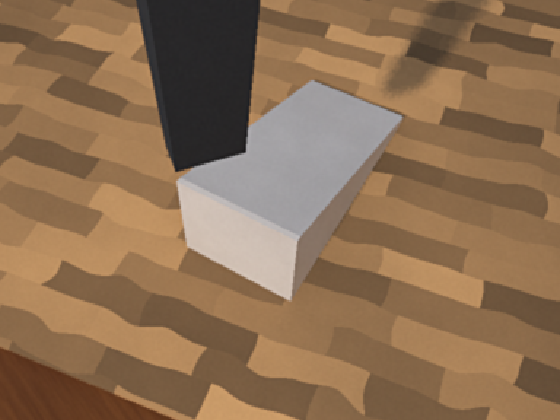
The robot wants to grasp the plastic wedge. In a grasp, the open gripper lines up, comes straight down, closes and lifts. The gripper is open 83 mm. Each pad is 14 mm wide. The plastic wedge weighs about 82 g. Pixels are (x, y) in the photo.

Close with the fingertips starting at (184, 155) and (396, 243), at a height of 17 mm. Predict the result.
It's held firmly, and lifts cleanly.
